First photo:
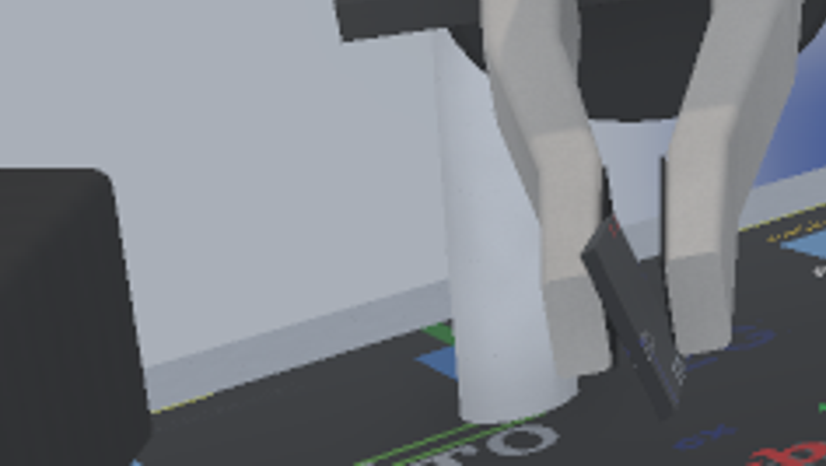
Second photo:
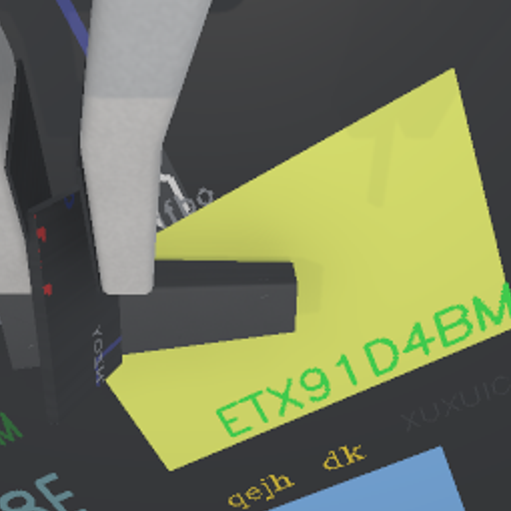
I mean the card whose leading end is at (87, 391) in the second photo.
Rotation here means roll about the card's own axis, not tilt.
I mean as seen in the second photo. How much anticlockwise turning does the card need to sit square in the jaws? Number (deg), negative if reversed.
21

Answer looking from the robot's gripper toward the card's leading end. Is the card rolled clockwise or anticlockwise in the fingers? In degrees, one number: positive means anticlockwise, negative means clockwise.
-21

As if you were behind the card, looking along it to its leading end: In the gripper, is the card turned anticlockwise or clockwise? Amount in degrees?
21 deg clockwise

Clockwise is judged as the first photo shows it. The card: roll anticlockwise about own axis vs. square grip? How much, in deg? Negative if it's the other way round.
21
